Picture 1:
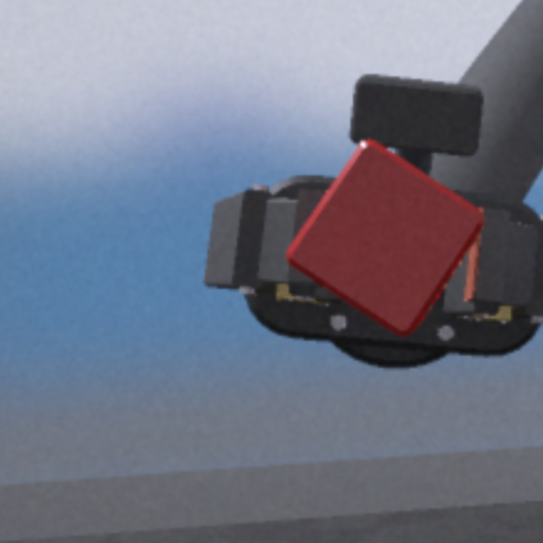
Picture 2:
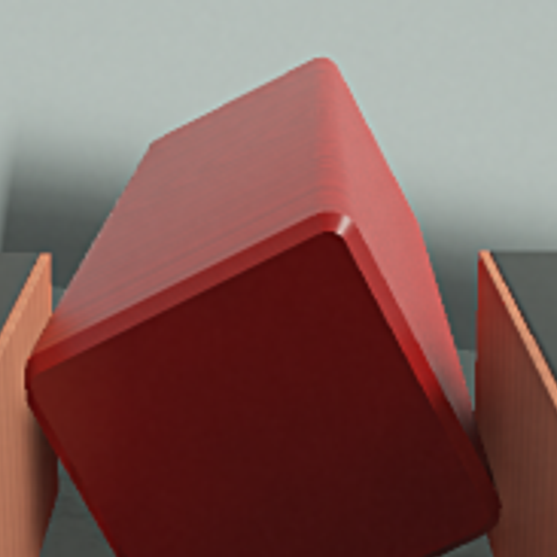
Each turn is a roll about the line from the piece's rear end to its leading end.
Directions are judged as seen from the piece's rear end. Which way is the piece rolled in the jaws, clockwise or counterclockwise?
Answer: Counterclockwise

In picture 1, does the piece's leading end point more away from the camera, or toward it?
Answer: Toward

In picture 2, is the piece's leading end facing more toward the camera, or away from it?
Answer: Away

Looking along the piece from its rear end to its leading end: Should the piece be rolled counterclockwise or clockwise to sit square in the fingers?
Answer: Clockwise

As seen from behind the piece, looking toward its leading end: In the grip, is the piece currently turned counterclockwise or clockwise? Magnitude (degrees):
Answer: Counterclockwise, 27.4 deg
